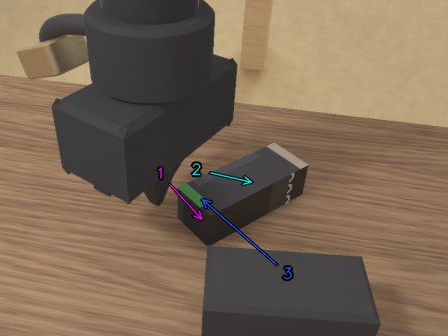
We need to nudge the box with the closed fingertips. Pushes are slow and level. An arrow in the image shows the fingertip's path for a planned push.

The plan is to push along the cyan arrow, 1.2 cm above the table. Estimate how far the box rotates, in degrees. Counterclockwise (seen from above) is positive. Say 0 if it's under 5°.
-18
